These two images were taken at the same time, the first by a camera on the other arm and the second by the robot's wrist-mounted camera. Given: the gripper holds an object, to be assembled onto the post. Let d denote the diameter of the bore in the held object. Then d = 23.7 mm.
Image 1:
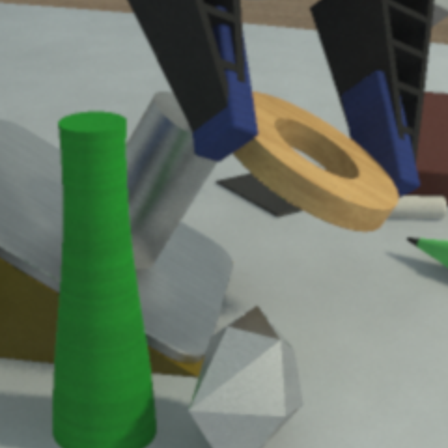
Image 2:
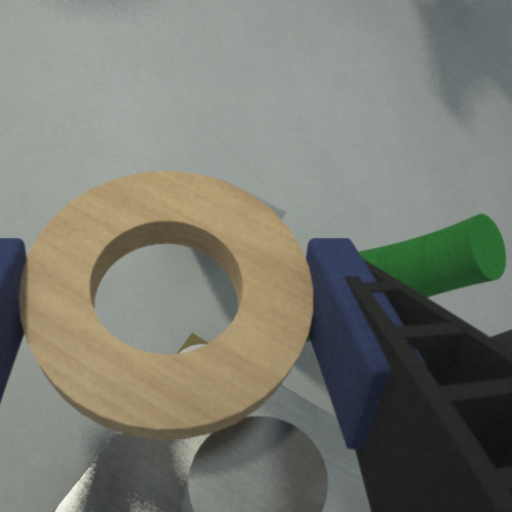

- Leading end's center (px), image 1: (302, 170)
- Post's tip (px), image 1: (193, 117)
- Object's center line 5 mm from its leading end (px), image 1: (313, 153)
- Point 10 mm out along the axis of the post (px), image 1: (212, 84)
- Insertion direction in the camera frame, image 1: [-0.46, 0.80, 0.39]
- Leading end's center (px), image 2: (166, 303)
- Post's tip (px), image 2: (259, 482)
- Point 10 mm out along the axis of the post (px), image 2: (270, 471)
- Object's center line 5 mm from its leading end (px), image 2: (166, 288)
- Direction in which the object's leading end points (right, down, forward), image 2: [0.00, 0.57, 0.82]
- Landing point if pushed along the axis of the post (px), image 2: (166, 323)
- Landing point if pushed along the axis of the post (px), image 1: (285, 196)

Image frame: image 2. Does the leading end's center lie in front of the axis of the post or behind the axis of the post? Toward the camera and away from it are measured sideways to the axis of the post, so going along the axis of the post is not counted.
Behind

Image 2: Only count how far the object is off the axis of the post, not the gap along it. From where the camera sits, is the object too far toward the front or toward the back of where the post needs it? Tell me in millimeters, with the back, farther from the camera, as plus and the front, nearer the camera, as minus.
+24 mm

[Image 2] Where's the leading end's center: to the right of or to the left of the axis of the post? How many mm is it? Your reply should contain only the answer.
Left, 22 mm

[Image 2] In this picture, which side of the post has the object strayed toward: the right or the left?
It has strayed toward the left.

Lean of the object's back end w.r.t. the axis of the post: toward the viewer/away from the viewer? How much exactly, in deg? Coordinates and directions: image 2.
0°

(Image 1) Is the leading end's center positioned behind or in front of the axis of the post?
In front

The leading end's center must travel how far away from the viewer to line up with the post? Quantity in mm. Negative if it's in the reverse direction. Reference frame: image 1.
+13
